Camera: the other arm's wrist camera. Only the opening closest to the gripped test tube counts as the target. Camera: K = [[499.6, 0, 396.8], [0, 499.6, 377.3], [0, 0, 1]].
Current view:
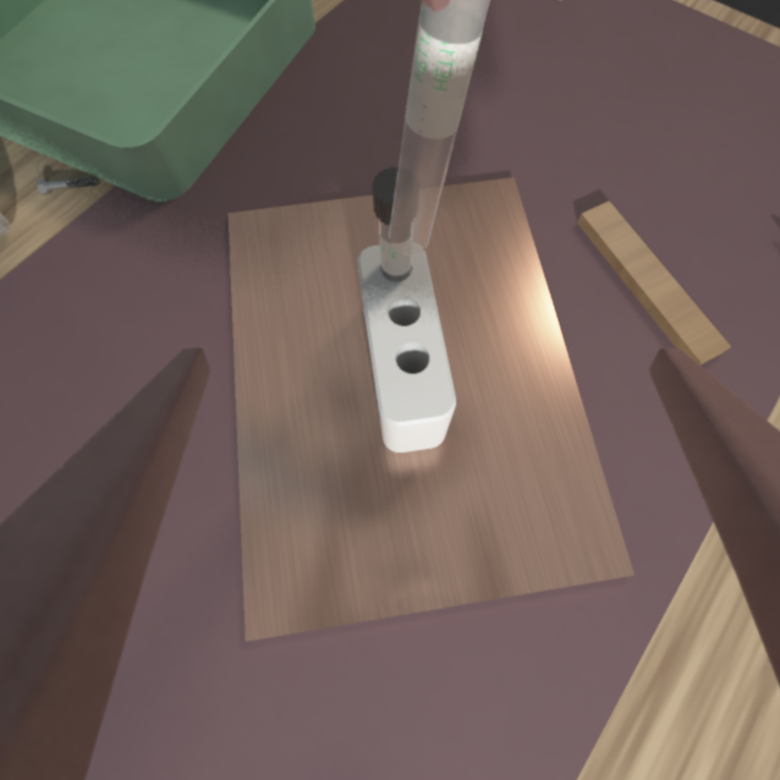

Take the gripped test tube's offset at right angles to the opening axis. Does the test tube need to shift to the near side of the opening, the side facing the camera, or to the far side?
far
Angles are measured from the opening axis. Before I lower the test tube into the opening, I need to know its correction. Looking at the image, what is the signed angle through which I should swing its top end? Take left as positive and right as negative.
6.4°
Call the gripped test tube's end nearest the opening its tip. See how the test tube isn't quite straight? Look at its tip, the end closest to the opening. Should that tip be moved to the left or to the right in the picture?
Right
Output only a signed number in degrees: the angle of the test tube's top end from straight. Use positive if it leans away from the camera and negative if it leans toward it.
4.0
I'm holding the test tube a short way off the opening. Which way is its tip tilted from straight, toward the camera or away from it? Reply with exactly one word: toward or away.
toward
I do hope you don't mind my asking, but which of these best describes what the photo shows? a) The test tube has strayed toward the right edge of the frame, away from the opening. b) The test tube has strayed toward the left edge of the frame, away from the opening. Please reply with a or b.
a
